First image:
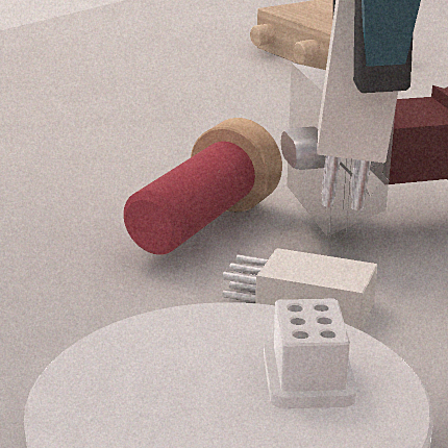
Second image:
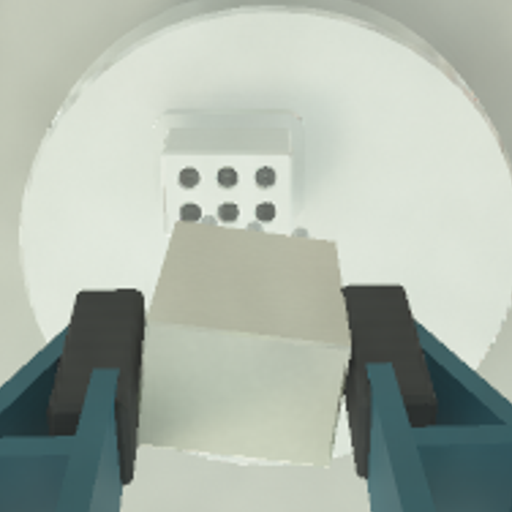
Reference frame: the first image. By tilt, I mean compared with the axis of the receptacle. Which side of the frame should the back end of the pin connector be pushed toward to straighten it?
Left

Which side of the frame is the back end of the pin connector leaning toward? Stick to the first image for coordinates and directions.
Right

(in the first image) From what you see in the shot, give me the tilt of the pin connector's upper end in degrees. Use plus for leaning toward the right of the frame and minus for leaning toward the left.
5°

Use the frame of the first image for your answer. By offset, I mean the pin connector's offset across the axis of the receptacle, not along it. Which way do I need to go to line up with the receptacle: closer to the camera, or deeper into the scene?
Deeper into the scene.

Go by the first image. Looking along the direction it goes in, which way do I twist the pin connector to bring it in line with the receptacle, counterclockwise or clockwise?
Twist it 8° counterclockwise.

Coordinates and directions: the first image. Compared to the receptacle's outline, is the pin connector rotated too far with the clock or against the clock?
with

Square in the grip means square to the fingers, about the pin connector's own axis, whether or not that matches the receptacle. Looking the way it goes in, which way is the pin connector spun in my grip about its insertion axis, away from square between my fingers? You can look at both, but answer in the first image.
Clockwise

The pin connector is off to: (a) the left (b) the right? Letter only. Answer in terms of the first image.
b

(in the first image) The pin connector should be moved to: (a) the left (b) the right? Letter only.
a

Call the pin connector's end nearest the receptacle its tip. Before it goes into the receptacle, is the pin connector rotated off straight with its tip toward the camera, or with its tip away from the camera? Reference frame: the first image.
It's rotated with its tip toward the camera.

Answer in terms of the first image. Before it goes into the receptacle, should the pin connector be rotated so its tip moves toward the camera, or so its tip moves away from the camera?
It should be rotated so its tip moves away from the camera.
